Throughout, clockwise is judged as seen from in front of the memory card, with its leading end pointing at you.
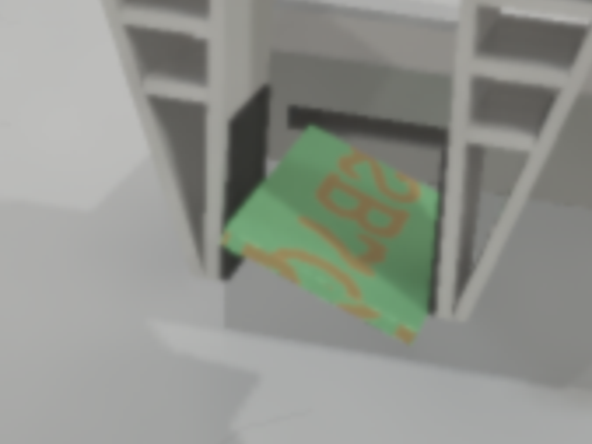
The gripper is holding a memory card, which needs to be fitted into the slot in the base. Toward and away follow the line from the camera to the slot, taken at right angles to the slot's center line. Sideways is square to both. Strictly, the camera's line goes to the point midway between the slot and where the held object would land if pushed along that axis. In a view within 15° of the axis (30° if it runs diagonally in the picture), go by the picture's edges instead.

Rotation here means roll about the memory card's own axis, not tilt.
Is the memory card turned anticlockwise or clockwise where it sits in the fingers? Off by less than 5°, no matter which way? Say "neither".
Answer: Anticlockwise
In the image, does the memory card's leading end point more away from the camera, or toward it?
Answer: Away
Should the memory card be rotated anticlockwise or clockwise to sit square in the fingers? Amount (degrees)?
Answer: Clockwise, 21°
